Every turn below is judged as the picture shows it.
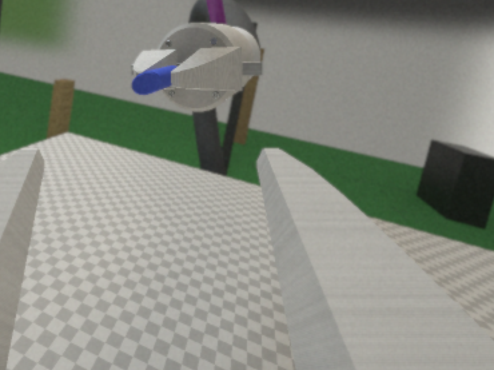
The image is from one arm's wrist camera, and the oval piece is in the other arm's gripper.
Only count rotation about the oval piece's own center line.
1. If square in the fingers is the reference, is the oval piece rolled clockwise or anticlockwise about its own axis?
Anticlockwise
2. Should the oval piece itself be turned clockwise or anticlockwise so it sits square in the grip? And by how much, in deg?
Clockwise, 18°
